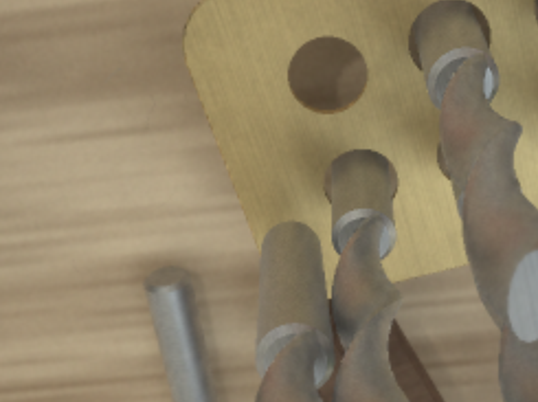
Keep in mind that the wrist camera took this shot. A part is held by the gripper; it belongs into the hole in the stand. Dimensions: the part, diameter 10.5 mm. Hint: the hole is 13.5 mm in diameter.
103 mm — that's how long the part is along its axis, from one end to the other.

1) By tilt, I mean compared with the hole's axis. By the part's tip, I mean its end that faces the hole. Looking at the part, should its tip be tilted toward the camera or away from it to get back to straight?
toward

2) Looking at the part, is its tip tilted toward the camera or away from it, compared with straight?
away

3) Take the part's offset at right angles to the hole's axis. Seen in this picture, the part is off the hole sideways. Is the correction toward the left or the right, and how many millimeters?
Toward the right, 4.9 mm

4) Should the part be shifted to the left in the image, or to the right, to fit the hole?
It should be shifted to the right.

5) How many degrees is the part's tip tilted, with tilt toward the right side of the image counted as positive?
-2°

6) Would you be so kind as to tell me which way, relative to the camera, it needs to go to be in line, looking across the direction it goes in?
Toward the camera

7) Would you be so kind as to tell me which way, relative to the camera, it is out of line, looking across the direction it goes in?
Away from the camera
